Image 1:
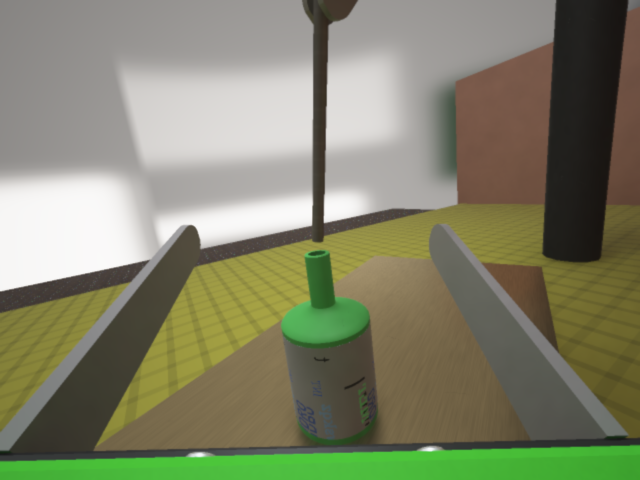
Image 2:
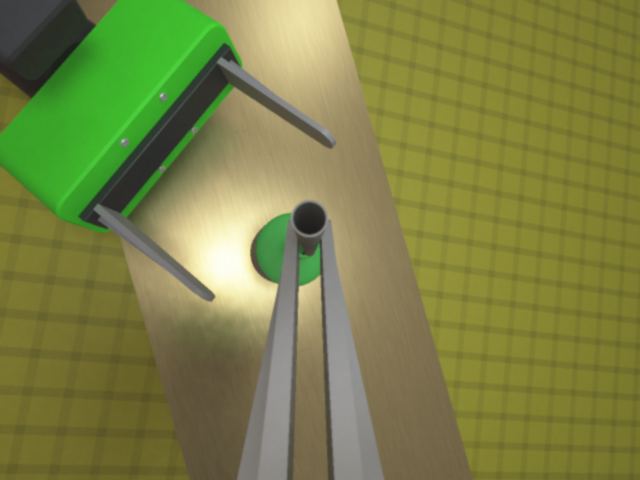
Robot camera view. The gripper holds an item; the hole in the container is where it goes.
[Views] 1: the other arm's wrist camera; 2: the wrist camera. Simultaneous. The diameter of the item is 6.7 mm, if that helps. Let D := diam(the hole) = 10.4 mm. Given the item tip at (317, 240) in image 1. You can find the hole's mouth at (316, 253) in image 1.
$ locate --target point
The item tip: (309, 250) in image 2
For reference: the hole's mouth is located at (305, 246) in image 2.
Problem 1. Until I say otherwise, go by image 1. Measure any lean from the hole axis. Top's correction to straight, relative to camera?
10.0° away from the camera.

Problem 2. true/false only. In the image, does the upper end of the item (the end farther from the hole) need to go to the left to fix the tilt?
true

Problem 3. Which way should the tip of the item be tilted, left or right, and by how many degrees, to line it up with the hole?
Right, 7.4 degrees

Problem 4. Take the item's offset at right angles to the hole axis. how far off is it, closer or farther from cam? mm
farther, 2.7 mm

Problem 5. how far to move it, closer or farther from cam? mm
closer, 2.7 mm

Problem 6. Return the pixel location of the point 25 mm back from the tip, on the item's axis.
(318, 197)

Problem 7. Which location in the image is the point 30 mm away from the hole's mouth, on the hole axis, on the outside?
(310, 200)

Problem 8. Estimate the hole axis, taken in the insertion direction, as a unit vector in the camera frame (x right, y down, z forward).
[0.12, 0.97, 0.21]

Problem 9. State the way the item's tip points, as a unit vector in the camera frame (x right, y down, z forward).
[-0.02, 0.93, 0.37]

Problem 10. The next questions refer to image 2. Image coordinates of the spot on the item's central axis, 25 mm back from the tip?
(309, 249)

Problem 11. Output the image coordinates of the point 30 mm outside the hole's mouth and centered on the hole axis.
(316, 244)

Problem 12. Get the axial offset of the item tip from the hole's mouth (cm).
0.68 cm

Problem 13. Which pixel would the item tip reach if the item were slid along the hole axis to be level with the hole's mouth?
(307, 251)

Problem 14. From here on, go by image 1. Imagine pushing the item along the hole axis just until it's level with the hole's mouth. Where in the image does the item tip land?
(319, 251)
